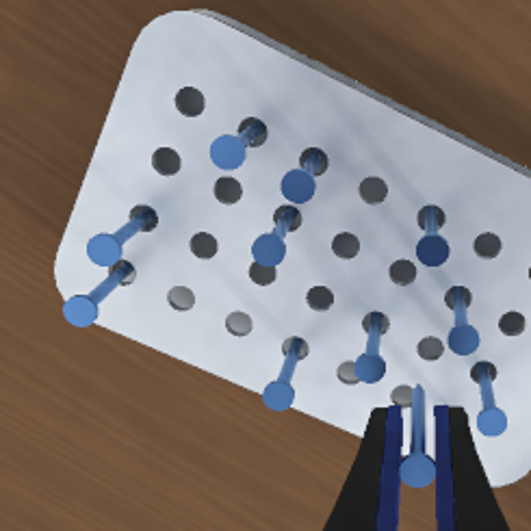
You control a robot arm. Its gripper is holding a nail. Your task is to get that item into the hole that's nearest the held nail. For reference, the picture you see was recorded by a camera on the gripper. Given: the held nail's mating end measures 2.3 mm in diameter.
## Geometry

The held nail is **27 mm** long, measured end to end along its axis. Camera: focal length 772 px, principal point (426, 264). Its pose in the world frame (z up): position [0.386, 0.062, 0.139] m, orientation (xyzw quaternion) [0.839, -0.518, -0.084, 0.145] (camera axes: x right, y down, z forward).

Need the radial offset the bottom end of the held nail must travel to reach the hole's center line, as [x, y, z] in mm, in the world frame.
[2.6, -1.1, 0.0]
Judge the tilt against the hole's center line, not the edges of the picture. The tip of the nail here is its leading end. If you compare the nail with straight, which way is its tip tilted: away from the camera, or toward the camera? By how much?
Away from the camera, 2 degrees
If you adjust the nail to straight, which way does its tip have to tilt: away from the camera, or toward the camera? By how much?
Toward the camera, 2 degrees
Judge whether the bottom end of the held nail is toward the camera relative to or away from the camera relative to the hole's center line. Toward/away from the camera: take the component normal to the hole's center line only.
Away
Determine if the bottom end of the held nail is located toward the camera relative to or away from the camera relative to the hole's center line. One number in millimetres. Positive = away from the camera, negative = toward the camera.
1.8
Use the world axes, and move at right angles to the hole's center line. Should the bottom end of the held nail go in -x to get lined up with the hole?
No
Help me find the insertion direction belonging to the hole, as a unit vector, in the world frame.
[0.00, 0.00, -1.00]
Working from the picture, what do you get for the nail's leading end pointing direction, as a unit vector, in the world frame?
[-0.03, -0.02, -1.00]
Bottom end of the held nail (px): (418, 384)
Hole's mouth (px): (430, 348)
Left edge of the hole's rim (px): (416, 348)
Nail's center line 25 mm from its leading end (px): (417, 464)
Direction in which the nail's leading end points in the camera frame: [-0.01, -0.30, 0.95]
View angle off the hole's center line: 26°
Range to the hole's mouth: 14.2 cm
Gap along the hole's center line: 10.2 mm
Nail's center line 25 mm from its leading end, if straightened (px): (418, 468)
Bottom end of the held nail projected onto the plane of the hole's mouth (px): (418, 357)
